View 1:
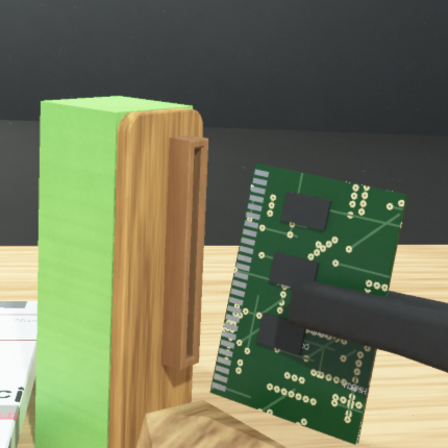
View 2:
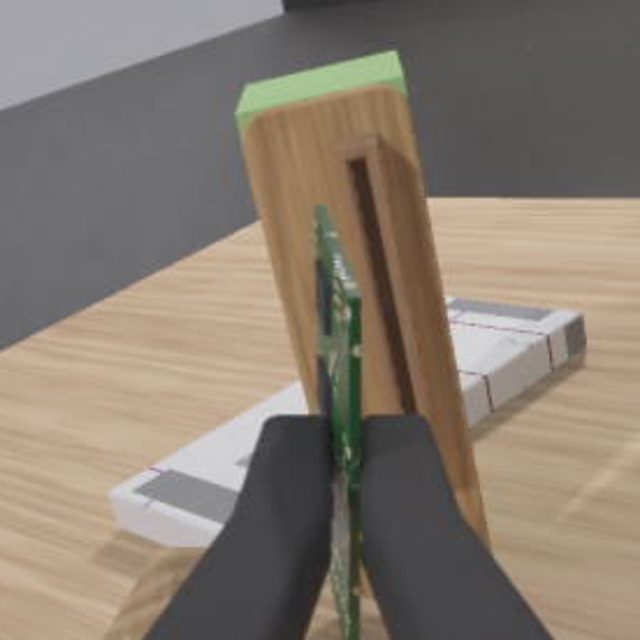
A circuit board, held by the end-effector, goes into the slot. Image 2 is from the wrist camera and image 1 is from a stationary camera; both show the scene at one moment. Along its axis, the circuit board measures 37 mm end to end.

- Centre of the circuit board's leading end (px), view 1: (234, 277)
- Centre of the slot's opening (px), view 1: (195, 255)
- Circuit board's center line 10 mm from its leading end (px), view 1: (271, 287)
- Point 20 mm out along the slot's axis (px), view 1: (257, 271)
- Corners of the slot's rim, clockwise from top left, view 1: (196, 149), (203, 148), (194, 356), (187, 359)
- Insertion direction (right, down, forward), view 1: [-0.80, -0.12, 0.59]
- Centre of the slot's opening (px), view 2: (391, 322)
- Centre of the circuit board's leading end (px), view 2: (321, 379)
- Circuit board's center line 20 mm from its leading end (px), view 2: (337, 438)
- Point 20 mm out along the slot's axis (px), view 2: (396, 367)
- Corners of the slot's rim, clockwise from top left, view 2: (349, 162), (365, 158), (428, 463), (413, 466)
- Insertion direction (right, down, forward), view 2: [0.01, -0.46, 0.89]
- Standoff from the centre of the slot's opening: 21.7 mm
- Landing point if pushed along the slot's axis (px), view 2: (322, 329)
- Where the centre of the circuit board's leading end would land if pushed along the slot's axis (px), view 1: (164, 258)

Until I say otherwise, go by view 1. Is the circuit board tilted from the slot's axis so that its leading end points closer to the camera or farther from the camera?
Closer

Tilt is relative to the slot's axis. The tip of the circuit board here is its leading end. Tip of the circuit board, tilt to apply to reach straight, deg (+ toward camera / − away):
-7°

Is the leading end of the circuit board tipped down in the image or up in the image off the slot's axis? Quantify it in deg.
1° up

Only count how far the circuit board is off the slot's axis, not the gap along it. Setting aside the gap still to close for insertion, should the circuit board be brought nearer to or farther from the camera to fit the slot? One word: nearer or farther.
farther

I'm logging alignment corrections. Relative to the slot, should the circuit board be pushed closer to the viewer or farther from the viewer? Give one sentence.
It should be pushed farther from the viewer.

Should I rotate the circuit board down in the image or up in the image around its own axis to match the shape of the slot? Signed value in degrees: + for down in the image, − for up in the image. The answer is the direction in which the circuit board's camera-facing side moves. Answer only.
12

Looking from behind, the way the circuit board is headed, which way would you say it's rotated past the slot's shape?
Clockwise.

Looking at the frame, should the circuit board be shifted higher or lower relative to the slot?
Higher
